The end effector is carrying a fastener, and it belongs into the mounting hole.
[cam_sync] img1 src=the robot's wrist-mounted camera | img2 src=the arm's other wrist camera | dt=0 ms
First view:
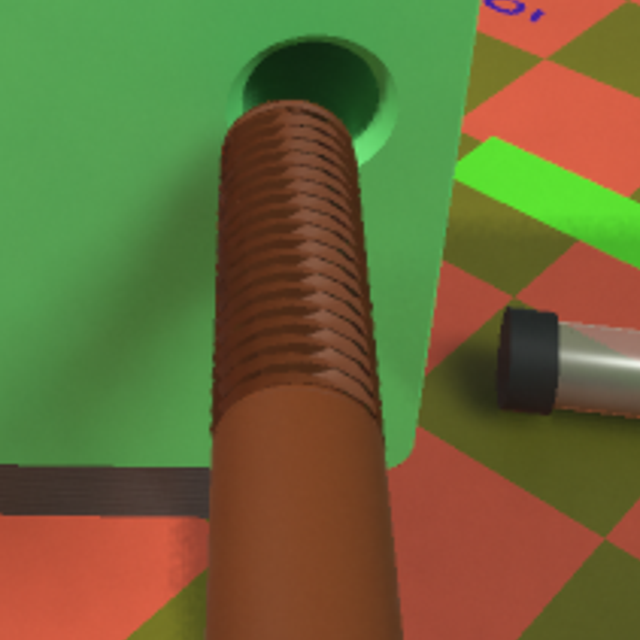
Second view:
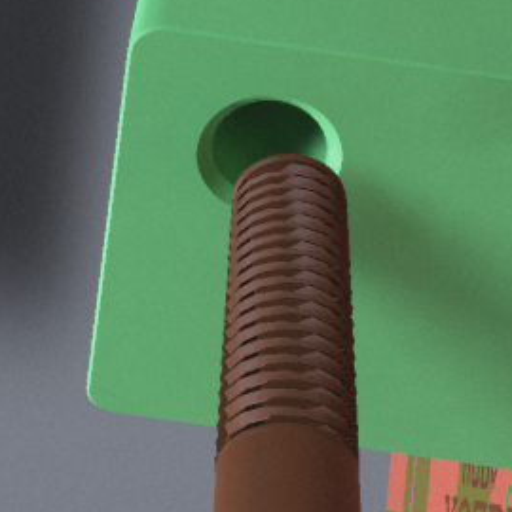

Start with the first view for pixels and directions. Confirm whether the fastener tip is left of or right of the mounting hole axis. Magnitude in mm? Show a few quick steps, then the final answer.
Leading end at [287, 153], mounting hole at [312, 109]
Gap along the axis ≈ 4.2 mm
Pushed straight in, it lands at [284, 132]
Its miss has a component of 31.0 px left
Scale that way ≈ 8.51 px/mm
Offset = 31.0 / 8.51 = 3.6 mm
Answer: 3.6 mm left
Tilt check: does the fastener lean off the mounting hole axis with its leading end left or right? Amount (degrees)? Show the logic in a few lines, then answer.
Leading end at [287, 153]
50 mm back along its center line: [298, 475]
If it were straight, that would be at [337, 476]
The difference has a component of 37.9 px left
At about 11.35 px/mm, that's 37.9 / 11.35 = 3.3 mm
Its tail end leans asin(3.3 / 50) = 4° that way, so its leading end points right
Answer: 4 degrees right
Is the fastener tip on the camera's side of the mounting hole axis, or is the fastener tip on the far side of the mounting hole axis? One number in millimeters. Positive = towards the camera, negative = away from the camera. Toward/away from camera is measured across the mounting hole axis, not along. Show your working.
The first view: leading end at [287, 153], mounting hole at [312, 109]
The second view: leading end at [289, 195], mounting hole at [268, 157]
Let g be the gap along the axis, d the offset away from the first view's camera, and s the offset to the right in the first view
s ≈ -3.6 mm
In the first view it looks 4.5 mm out along the axis: 0.55 g + 0.83 d + 0.01 s = 4.5
In the second view it looks 2.9 mm across the axis (right is positive): 1.0 d - 0.06 s = 2.9
Solving: g = 4.2 mm, d = 2.7 mm
Answer: -2.7
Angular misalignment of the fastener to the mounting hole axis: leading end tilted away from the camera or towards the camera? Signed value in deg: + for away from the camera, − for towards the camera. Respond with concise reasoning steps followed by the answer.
If it were straight, the fastener would be seen about 35° from end-on
It's seen about 35° from end-on
Its tail end leans 35 - 35 = 0°
Answer: 0
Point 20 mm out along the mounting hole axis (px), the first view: [331, 212]
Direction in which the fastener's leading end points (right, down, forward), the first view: [0.07, -0.49, 0.87]
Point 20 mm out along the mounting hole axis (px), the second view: [267, 246]
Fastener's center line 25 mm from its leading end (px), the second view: [288, 326]
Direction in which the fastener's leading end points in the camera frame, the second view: [0.09, -0.61, 0.79]
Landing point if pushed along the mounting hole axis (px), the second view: [289, 178]
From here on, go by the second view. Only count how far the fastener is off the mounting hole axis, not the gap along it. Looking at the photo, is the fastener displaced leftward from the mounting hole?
No
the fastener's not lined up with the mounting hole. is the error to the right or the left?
to the right
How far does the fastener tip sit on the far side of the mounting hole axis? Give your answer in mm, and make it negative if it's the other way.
3.5
